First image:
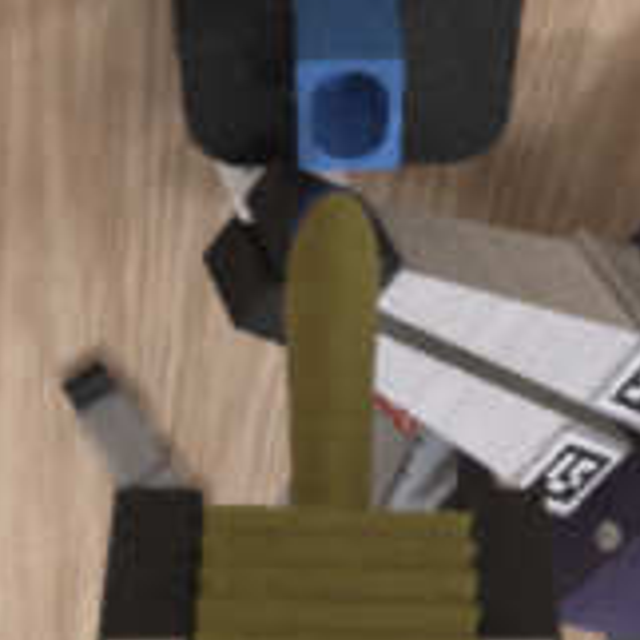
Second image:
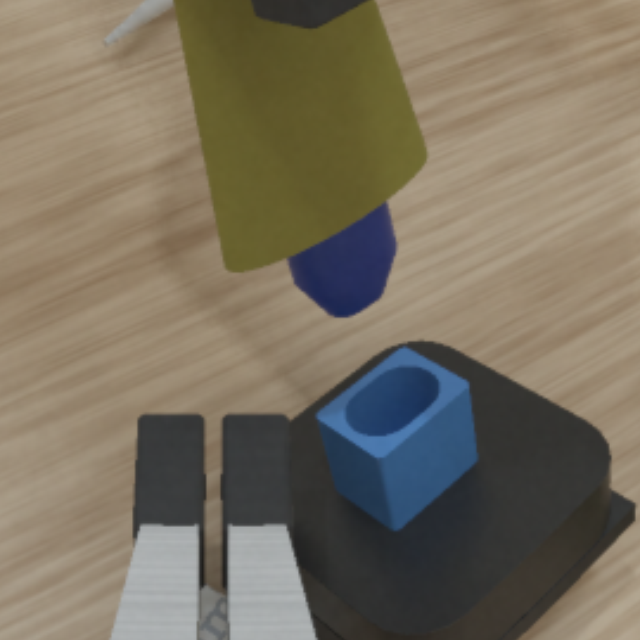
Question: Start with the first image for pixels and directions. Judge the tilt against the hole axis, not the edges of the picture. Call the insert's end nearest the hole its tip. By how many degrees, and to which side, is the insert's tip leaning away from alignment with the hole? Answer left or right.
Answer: 2 degrees, right
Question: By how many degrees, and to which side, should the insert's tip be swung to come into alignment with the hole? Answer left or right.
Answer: 2 degrees, left
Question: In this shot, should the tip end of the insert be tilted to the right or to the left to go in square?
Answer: It should be tilted to the left.
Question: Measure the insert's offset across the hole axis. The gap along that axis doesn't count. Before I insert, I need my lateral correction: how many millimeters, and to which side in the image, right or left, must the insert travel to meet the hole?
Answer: 3.1 mm, right
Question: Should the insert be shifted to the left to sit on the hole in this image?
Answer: No
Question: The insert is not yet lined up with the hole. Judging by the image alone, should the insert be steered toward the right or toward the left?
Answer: Toward the right
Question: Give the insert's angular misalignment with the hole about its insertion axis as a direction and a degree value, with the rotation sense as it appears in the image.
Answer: clockwise 3 deg
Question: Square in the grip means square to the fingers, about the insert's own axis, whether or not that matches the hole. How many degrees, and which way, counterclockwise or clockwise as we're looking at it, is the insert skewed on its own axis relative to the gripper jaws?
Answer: 3 degrees clockwise
